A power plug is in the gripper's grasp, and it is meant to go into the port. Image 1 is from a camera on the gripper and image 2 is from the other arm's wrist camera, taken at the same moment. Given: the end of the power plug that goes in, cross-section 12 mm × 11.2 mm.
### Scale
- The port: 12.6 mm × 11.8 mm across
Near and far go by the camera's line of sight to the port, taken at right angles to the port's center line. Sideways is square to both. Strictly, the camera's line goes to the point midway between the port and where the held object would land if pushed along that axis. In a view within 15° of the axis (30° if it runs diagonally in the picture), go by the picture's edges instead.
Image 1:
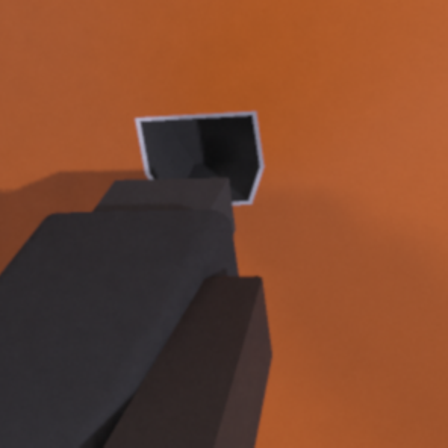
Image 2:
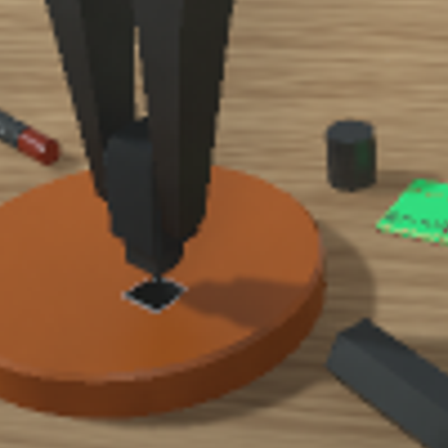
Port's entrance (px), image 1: (203, 161)
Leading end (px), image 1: (179, 220)
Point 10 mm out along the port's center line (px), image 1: (176, 213)
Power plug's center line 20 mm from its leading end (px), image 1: (99, 352)
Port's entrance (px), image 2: (156, 293)
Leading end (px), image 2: (157, 261)
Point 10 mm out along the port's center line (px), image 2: (152, 261)
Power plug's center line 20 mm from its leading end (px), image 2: (152, 196)
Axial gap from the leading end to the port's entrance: 9 mm
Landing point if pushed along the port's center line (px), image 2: (160, 290)
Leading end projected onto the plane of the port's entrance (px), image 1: (204, 172)

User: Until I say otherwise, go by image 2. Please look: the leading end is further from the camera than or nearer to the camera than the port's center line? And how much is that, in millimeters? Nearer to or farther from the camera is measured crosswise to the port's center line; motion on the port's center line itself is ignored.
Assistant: 1 mm further

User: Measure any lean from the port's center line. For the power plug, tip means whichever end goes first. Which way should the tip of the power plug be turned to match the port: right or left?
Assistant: Right

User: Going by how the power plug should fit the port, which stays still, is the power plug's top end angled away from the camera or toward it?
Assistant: The top end is angled 2 degrees toward the camera.
